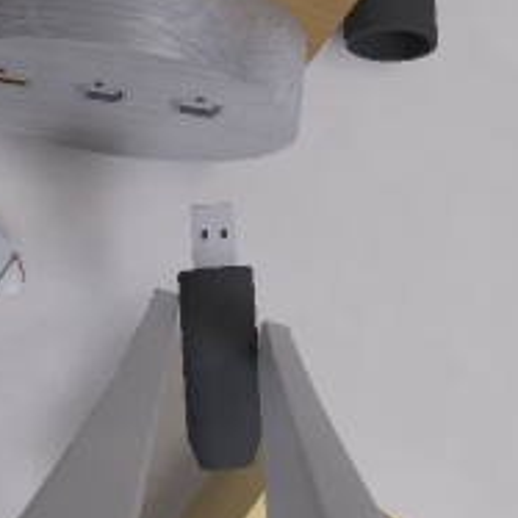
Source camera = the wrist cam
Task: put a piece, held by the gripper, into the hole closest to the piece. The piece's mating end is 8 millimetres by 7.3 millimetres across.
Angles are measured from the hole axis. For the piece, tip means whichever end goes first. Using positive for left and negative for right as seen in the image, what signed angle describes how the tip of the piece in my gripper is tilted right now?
12°
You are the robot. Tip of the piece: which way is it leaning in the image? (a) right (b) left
b
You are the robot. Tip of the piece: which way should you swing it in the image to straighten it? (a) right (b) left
a
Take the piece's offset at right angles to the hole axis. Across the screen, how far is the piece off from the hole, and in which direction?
5.4 mm to the right
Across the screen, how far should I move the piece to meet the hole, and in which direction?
5.4 mm to the left
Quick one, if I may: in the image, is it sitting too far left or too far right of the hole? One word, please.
right
